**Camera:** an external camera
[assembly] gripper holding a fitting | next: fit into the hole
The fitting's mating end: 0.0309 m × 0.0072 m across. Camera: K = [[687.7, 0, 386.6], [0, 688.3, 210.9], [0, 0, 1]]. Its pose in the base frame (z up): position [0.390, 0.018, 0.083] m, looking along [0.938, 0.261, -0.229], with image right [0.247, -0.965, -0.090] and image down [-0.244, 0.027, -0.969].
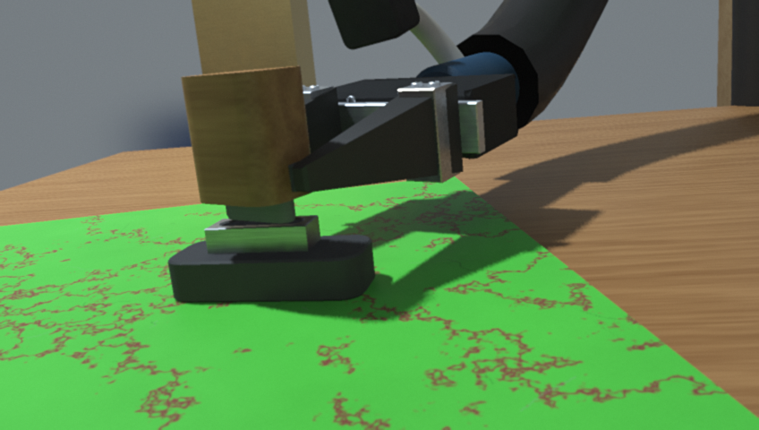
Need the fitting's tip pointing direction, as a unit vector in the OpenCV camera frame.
[0.09, 0.97, 0.23]
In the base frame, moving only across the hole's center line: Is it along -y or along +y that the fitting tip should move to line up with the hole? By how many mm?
4 mm +y
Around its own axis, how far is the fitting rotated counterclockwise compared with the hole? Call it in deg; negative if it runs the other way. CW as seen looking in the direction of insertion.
-21
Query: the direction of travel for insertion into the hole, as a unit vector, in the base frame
[0.00, 0.00, -1.00]
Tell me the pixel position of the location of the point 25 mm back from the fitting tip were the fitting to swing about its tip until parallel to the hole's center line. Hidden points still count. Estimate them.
[251, 149]
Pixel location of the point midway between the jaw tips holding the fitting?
[247, 176]
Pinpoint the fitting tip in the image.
[260, 219]
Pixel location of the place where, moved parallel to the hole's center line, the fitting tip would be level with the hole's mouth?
[262, 226]
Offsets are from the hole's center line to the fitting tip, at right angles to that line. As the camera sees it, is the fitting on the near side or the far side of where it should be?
the near side
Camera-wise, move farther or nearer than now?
Farther
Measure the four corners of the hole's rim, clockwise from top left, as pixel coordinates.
[217, 226], [227, 220], [305, 217], [298, 223]
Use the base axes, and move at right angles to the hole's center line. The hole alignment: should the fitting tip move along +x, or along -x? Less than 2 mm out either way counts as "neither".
+x
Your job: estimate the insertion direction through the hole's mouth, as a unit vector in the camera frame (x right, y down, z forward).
[0.09, 0.97, 0.23]
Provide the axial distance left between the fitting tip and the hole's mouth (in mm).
3
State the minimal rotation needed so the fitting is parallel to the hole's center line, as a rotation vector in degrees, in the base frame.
[0, 0, 0]
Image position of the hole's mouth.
[261, 221]
